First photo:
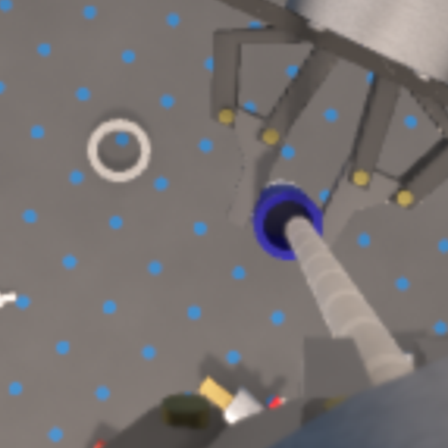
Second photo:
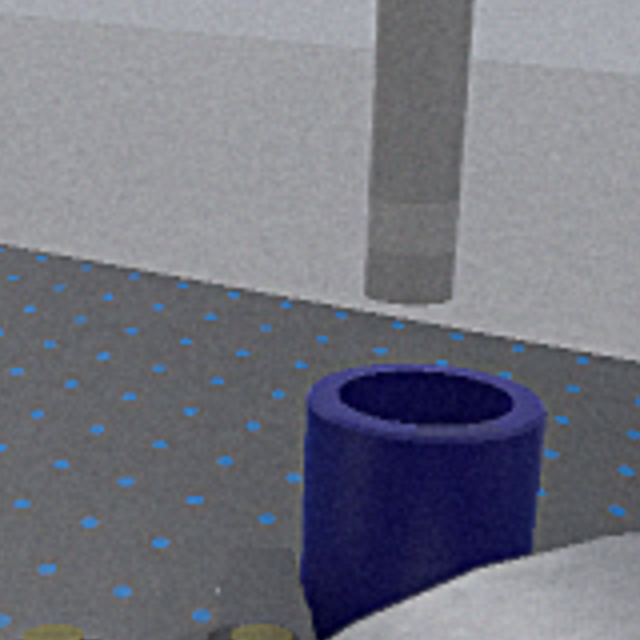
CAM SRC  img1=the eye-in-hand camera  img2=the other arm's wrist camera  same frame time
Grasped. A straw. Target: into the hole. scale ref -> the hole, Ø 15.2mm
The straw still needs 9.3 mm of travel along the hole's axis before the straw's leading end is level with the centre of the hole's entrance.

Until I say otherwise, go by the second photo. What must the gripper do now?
It's lined up and straight, so push it straight in.
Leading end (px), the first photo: (298, 230)
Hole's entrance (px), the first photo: (288, 225)
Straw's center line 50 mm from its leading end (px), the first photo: (315, 259)
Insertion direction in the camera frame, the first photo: [-0.01, -0.11, 0.99]
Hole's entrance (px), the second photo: (424, 396)
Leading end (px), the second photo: (407, 294)
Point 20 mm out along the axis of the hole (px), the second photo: (440, 164)
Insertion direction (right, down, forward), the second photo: [0.00, 0.95, 0.32]
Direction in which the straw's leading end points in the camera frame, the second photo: [0.00, 0.95, 0.31]
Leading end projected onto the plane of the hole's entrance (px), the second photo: (401, 399)
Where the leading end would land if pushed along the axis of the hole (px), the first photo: (296, 226)

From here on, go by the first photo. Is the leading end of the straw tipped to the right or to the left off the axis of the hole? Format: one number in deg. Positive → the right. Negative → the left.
0
